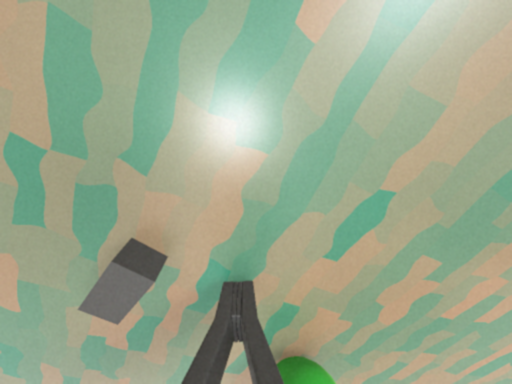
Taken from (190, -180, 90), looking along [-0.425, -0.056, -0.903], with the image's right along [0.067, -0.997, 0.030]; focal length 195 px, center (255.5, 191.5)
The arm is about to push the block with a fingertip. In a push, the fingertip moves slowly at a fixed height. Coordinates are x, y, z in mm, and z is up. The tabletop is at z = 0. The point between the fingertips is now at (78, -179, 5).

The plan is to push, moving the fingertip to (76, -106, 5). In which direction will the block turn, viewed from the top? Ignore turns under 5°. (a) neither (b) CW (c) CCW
b

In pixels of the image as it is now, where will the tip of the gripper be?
(121, 293)

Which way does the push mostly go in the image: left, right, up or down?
left

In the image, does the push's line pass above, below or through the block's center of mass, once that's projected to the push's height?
Below it
